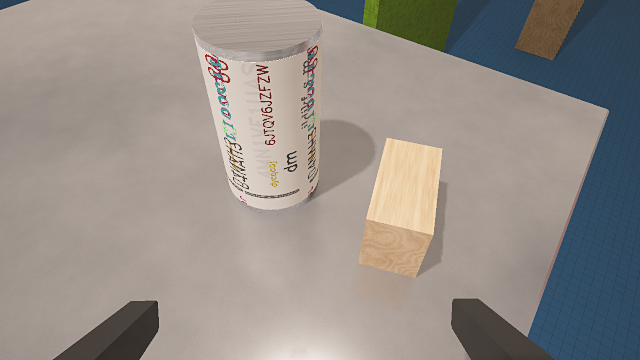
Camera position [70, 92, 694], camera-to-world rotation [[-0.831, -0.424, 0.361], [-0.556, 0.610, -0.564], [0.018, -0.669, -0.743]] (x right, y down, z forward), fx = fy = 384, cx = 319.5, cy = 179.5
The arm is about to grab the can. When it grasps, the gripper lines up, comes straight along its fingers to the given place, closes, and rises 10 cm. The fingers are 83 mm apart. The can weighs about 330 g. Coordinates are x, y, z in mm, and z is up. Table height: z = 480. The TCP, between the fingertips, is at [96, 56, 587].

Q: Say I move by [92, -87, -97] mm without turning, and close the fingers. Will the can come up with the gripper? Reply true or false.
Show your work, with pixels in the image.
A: Open fingertips: [209, 195] and [331, 195]
Their height above the table: 10 mm
Way in: clear.
The fingers overlap it by 14 mm from their tips.
They meet a corner or a slope.
That's too steep for friction to hold.
Answer: false

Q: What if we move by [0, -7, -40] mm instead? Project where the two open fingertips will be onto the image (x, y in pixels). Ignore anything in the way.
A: [206, 342] and [429, 340]

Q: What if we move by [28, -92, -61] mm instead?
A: [287, 199] and [434, 199]

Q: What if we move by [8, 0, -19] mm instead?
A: [159, 325] and [414, 322]

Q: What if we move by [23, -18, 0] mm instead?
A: [154, 231] and [405, 230]
